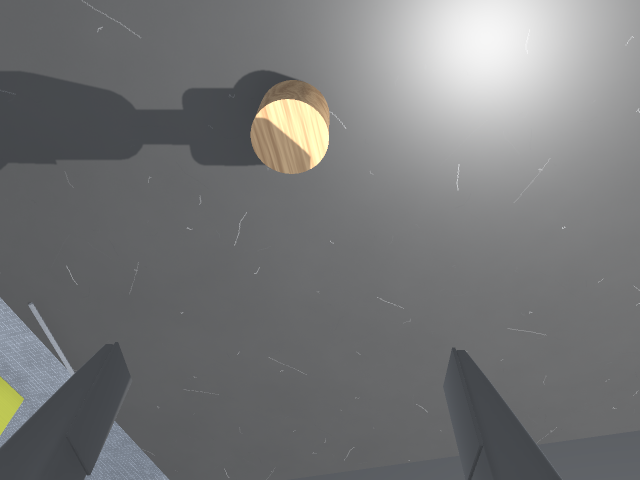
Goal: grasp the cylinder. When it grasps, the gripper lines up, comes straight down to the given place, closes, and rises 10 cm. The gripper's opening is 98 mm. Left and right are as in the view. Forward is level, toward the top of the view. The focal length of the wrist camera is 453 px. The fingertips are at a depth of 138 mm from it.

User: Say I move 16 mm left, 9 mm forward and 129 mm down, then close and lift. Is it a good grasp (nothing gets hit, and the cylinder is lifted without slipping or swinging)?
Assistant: No

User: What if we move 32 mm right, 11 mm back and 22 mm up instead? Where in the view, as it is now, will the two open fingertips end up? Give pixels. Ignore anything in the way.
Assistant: (219, 452) and (574, 459)

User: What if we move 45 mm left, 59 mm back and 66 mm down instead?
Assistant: (115, 335) and (310, 338)
